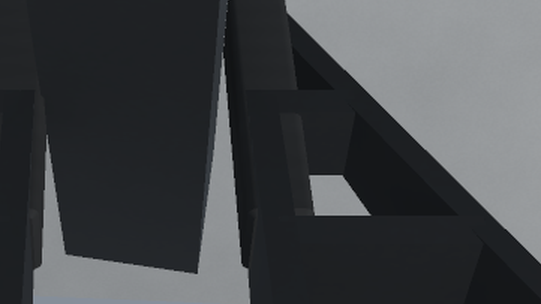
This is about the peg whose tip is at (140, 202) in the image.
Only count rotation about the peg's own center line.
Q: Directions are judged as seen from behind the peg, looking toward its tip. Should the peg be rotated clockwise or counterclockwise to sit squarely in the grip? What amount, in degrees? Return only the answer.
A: 9° counterclockwise
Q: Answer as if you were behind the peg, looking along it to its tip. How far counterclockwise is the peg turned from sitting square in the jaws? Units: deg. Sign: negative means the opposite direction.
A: -9
